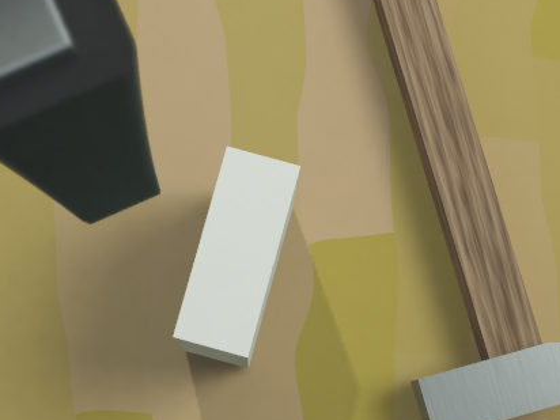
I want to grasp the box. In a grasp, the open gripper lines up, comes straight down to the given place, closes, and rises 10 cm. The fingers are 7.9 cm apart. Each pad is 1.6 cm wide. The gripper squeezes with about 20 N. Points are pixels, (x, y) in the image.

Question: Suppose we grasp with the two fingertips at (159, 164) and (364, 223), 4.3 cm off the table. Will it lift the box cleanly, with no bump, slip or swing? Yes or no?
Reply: Yes
